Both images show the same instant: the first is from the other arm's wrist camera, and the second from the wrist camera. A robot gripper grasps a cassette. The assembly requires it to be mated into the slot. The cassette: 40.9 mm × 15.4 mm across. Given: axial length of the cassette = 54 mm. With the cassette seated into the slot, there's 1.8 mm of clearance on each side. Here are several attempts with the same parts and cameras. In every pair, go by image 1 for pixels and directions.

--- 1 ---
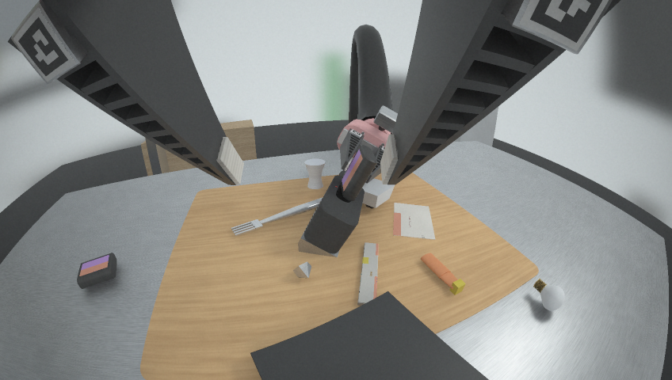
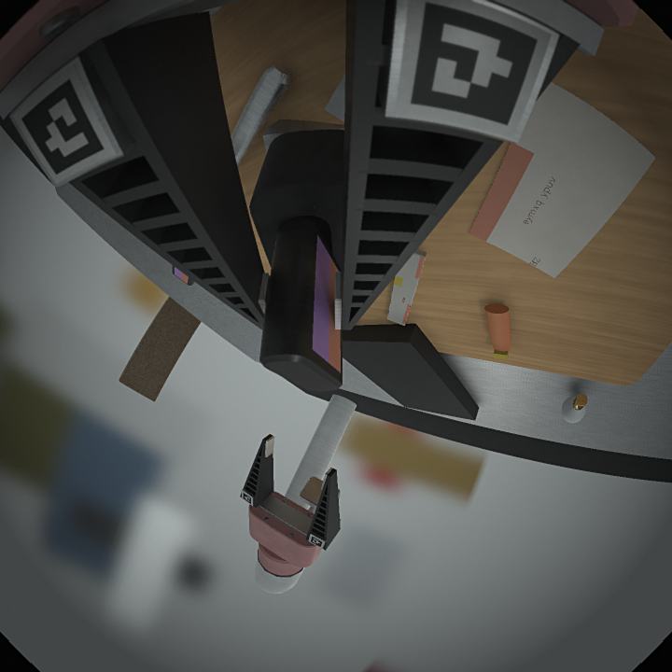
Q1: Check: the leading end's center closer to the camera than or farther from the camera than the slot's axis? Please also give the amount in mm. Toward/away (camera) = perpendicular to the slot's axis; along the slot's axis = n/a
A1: Farther, 2.7 mm
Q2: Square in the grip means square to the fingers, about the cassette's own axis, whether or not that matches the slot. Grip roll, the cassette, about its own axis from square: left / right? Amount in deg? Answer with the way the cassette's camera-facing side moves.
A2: Right, 19°
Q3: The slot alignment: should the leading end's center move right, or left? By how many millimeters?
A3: Left, 0.9 mm
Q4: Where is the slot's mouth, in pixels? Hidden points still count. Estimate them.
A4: [345, 191]

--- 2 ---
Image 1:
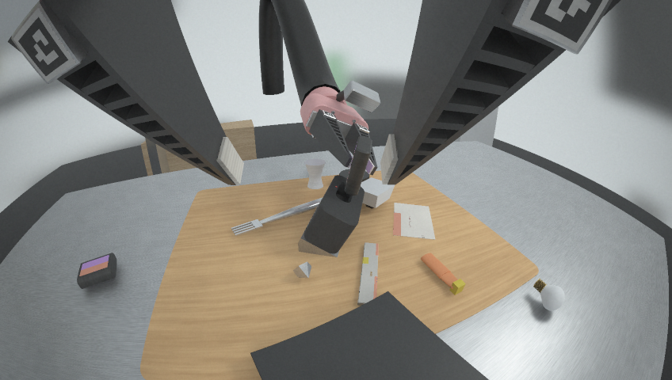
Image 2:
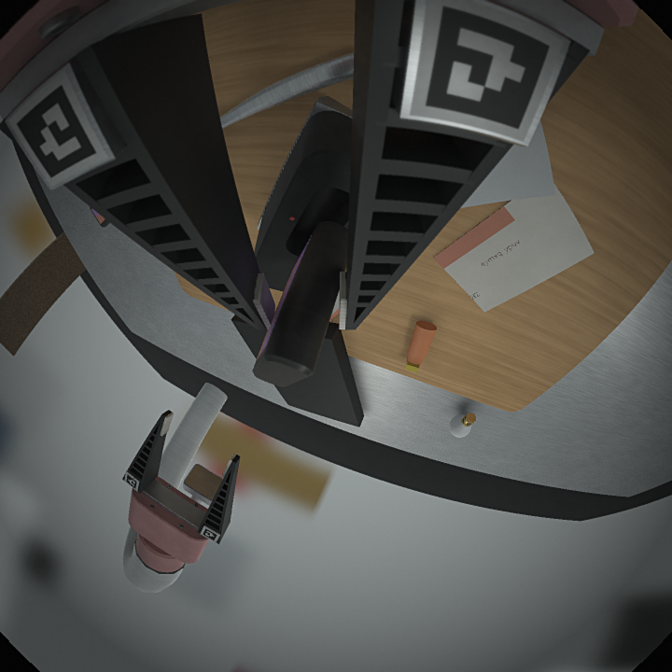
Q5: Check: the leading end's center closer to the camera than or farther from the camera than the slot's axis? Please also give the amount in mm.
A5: Closer, 1.4 mm
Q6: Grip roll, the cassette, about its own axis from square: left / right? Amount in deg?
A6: Left, 24°
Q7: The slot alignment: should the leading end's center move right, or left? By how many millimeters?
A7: Left, 3.2 mm
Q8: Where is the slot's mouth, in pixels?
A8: [345, 191]

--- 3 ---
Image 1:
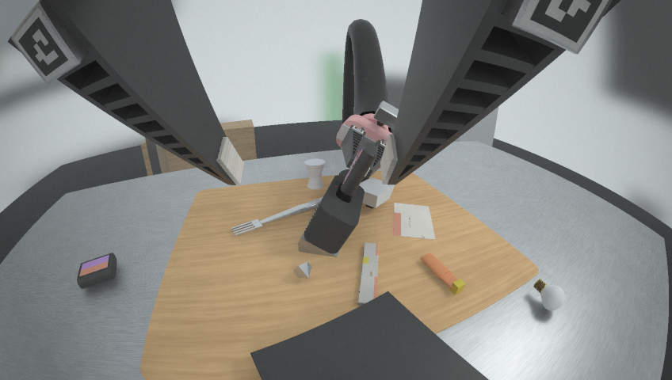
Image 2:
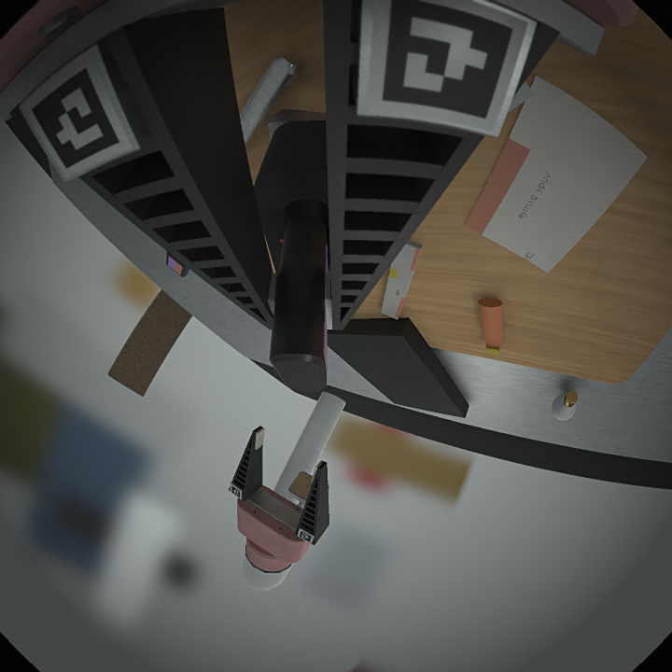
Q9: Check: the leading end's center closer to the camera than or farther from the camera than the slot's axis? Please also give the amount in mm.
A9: 0.0 mm
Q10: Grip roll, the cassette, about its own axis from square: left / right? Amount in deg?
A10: 0°
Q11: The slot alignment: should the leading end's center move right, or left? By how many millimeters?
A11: 0.0 mm
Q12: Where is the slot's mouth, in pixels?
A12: [345, 191]

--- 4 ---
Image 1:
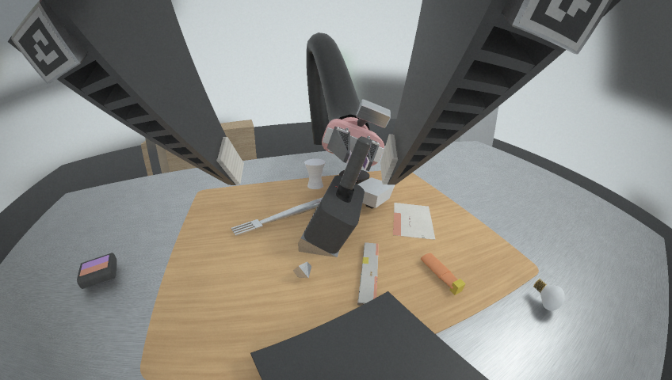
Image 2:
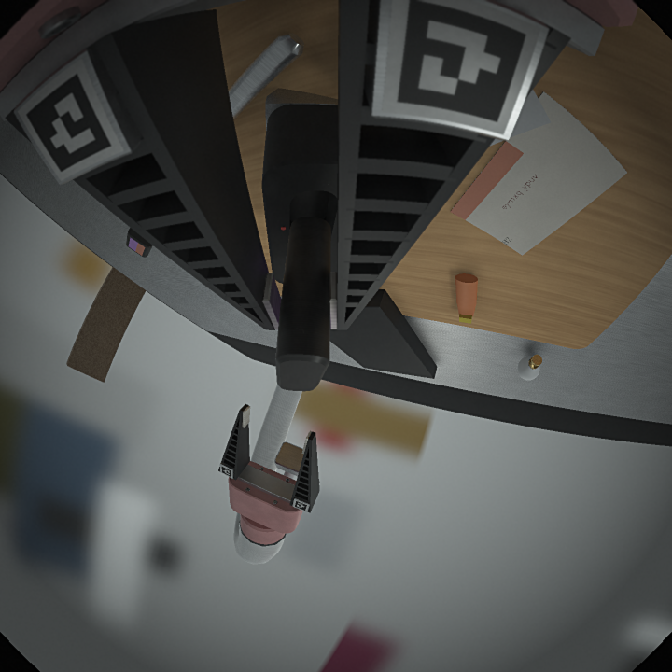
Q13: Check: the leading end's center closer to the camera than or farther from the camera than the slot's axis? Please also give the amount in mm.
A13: Closer, 2.1 mm
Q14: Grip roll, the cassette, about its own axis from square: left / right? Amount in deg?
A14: Left, 11°
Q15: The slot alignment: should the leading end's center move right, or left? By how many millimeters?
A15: Right, 2.5 mm
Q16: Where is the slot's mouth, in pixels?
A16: [345, 191]
